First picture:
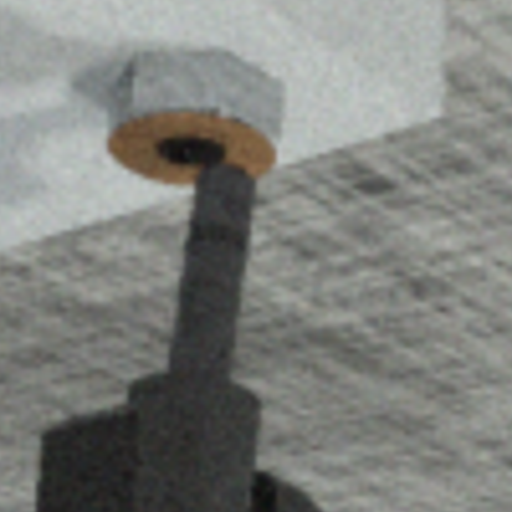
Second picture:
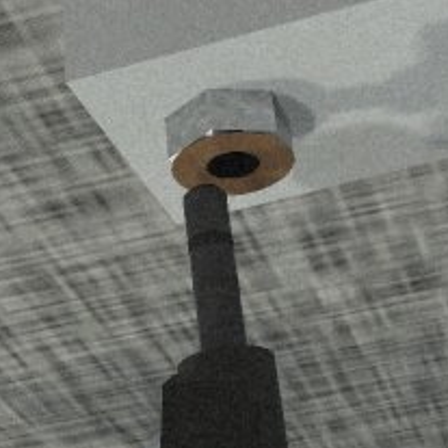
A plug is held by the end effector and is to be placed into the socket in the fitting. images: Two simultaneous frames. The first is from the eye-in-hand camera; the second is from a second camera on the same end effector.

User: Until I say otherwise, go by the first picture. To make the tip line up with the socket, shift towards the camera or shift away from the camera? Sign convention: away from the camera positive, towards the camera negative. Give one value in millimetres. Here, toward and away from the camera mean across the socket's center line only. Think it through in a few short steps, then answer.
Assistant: The first picture: tip at (227, 173), socket at (192, 151)
The second picture: tip at (203, 190), socket at (232, 164)
Let g be the gap along the axis, d the offset away from the first picture's camera, and s the offset to the right in the first picture
s ≈ 2.1 mm
In the first picture it looks 1.1 mm out along the axis: 0.9 g + 0.43 d = 1.1
In the second picture it looks 1.7 mm out along the axis: 0.87 g - 0.44 d - 0.24 s = 1.7
Solving: g = 1.9 mm, d = -1.3 mm
So: 1.3
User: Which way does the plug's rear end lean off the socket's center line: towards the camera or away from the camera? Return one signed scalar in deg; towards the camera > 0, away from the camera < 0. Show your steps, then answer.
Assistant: If it were straight, the plug would be seen about 65° from end-on
It's seen about 62° from end-on
Its rear end leans 65 - 62 = 3° towards the camera, so its tip points away from the camera
So: 3
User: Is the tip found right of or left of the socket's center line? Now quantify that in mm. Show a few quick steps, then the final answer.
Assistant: Tip at (227, 173), socket at (192, 151)
Gap along the axis ≈ 1.9 mm
Pushed straight in, it lands at (229, 143)
Its miss has a component of 36.8 px right
Scale that way ≈ 17.46 px/mm
Offset = 36.8 / 17.46 = 2.1 mm
So: right, 2.1 mm
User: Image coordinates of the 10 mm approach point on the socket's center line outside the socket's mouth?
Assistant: (178, 311)
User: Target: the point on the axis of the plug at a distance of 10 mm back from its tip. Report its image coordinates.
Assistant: (204, 332)
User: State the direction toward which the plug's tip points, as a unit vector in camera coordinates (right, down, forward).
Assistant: [0.13, -0.78, 0.61]
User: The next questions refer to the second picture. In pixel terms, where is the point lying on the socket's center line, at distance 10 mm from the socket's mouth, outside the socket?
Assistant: (246, 279)
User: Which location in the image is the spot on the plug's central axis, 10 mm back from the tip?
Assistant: (219, 311)
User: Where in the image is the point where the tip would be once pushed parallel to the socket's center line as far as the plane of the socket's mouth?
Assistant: (201, 169)
